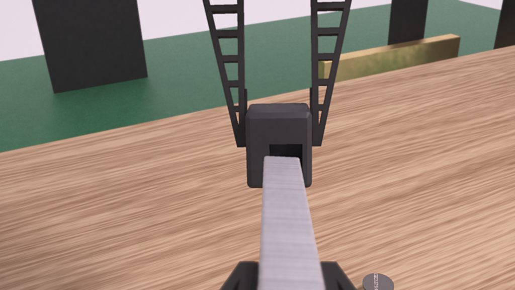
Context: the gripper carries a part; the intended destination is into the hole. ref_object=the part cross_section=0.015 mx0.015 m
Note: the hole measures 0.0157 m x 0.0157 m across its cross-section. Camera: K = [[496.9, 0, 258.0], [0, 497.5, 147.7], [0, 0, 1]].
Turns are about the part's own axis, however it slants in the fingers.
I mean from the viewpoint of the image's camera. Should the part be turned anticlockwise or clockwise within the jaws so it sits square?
anticlockwise
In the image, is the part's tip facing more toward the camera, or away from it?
away
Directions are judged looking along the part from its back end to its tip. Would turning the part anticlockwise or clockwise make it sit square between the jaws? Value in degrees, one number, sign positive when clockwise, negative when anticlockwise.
-4
